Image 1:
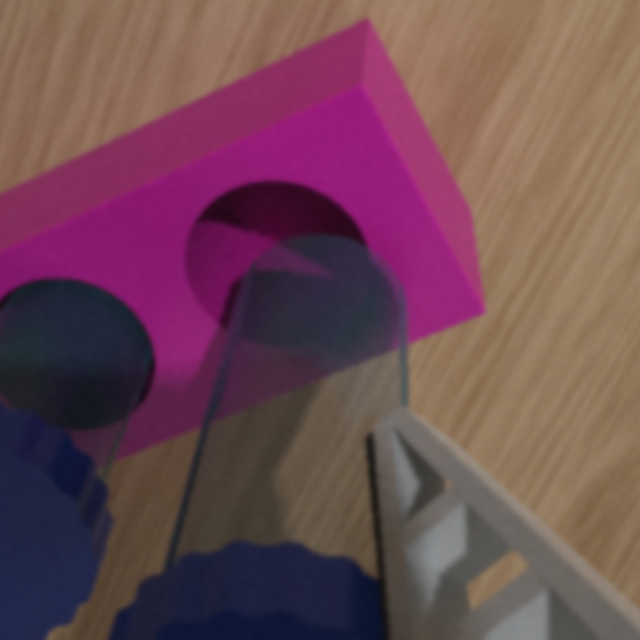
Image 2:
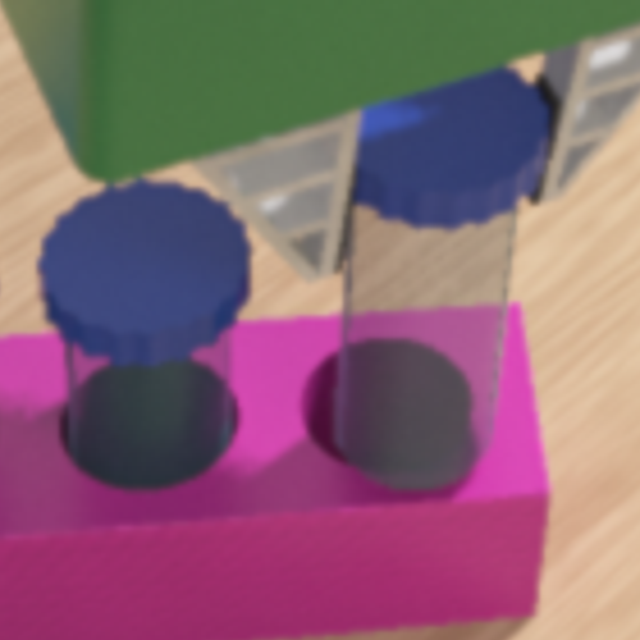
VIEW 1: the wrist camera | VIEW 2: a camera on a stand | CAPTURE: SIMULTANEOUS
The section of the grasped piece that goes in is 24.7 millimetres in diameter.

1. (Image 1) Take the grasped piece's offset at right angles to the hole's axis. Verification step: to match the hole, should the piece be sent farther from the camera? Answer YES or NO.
NO

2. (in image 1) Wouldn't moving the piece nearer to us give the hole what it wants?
Yes

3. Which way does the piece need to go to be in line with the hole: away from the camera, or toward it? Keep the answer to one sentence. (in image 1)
It needs to go toward the camera.

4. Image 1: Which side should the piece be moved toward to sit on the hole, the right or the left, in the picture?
left

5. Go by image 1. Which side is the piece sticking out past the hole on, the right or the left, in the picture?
right
